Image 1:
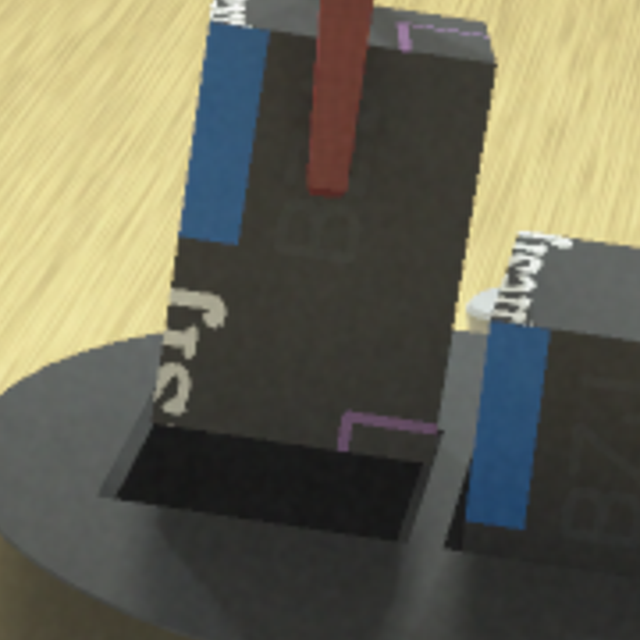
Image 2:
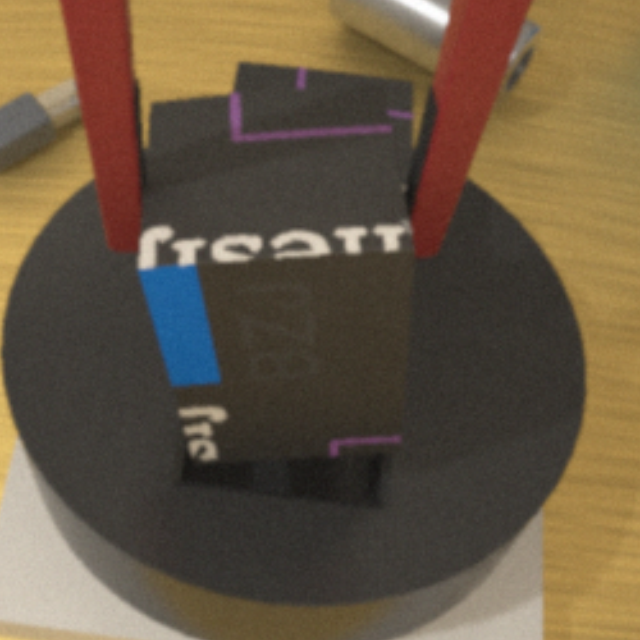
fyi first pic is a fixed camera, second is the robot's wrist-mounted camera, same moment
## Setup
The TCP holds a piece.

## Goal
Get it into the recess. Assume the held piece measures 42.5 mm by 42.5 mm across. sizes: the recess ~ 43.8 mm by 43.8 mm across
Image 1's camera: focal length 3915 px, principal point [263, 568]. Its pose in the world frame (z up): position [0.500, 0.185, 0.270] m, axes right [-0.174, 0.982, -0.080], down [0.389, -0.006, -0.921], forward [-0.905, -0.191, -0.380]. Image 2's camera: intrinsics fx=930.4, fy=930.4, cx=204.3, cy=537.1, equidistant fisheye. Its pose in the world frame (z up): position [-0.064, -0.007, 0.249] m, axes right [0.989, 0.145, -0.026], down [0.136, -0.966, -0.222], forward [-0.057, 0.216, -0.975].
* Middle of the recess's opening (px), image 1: [275, 462]
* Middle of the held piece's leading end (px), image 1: [292, 410]
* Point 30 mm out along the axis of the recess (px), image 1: [294, 282]
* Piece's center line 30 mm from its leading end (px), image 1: [321, 222]
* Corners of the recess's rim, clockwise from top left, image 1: [164, 393], [431, 432], [396, 536], [111, 493]
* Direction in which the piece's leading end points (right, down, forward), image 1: [-0.15, 0.95, 0.28]
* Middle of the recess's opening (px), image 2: [290, 402]
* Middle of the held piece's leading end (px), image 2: [292, 375]
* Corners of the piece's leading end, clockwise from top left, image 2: [197, 307], [380, 295], [399, 452], [195, 464]
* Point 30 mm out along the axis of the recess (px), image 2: [301, 324]
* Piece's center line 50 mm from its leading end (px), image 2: [275, 211]
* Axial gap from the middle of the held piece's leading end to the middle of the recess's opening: 8.9 mm
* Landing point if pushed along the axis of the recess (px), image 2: [289, 396]
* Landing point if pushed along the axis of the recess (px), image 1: [286, 463]
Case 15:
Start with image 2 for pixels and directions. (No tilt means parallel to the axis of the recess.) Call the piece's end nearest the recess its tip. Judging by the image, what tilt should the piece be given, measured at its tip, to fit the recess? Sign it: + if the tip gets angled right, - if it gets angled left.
-8°
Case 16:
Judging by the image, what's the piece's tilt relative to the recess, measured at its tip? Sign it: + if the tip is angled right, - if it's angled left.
8°
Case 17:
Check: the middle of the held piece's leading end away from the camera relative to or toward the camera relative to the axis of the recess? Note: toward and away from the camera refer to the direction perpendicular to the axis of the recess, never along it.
Away
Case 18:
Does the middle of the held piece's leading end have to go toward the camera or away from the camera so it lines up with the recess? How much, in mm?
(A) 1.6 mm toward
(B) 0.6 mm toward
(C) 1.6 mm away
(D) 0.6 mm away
A
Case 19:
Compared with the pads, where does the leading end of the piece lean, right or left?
Right
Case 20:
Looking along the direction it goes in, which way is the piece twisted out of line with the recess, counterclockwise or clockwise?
It's twisted 7° counterclockwise out of line.
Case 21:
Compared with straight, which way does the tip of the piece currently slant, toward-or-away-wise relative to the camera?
Toward the camera
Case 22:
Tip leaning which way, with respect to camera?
Toward the camera.
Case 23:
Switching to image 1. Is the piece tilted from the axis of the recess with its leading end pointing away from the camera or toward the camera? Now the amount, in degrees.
Toward, 8°
